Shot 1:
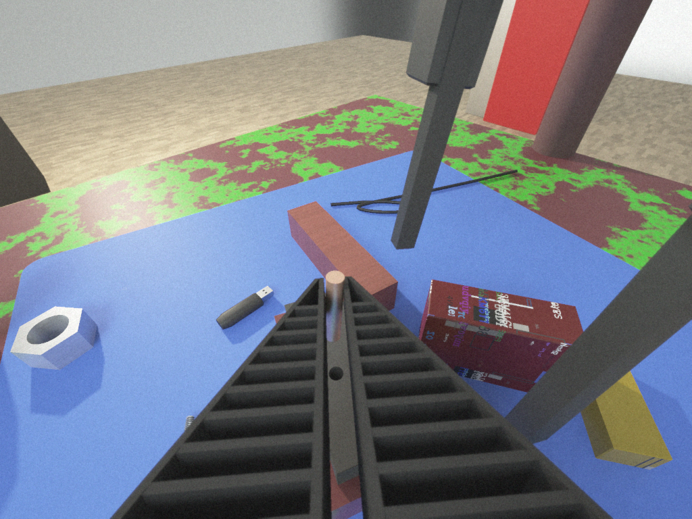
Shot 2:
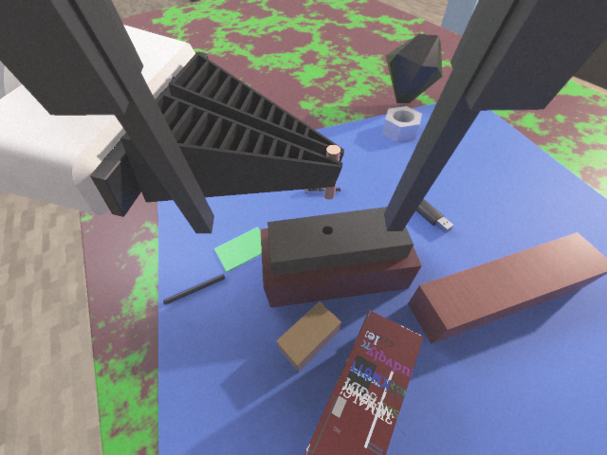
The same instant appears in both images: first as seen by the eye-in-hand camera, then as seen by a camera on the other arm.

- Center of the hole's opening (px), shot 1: [336, 373]
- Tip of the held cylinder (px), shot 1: [332, 335]
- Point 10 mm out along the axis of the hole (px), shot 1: [335, 363]
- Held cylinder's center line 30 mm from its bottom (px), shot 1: [334, 286]
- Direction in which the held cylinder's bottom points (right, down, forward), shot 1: [-0.05, 0.76, 0.65]
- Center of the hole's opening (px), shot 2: [327, 230]
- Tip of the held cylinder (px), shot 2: [329, 195]
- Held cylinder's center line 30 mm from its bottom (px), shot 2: [332, 157]
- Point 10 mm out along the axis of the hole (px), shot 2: [328, 221]
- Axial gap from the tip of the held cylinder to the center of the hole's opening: 0.0344 m
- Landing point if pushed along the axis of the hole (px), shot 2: [327, 229]
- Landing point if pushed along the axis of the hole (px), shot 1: [335, 373]
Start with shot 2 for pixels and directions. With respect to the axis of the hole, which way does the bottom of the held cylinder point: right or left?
Left
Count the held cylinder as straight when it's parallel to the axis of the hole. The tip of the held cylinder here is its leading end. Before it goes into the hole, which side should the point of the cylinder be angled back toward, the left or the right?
It should be angled back toward the right.
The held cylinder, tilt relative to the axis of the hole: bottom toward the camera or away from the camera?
Away
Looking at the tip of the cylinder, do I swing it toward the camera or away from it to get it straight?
Toward
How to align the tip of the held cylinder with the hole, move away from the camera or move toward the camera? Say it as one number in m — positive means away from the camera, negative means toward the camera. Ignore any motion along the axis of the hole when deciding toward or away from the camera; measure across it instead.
-0.0003
